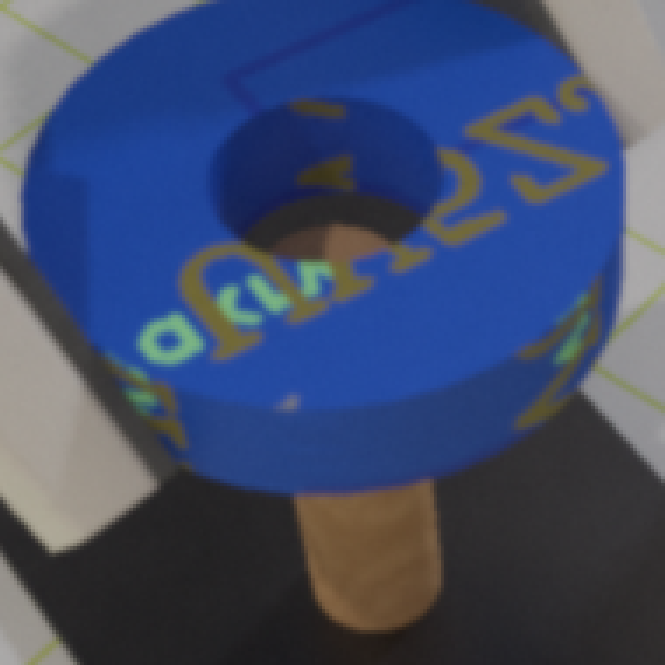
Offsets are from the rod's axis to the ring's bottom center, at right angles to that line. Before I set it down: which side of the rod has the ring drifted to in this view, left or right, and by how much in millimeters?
Right, 1.1 millimeters
